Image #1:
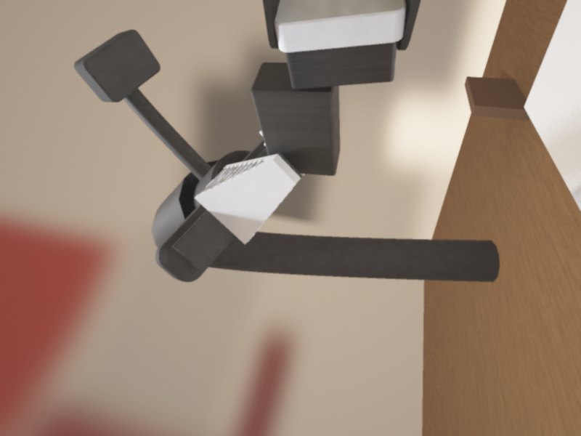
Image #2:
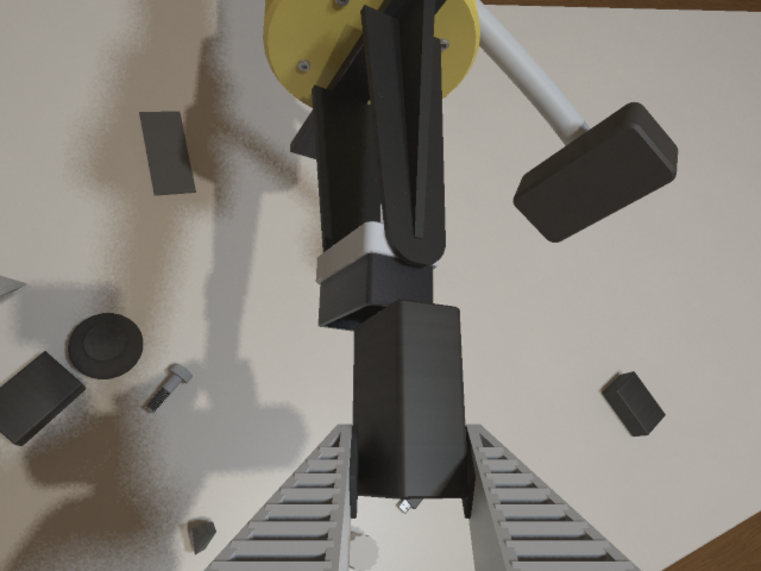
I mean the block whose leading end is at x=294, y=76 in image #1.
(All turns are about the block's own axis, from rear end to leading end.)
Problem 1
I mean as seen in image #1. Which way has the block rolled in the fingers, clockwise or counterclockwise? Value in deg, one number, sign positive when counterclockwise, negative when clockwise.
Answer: +24
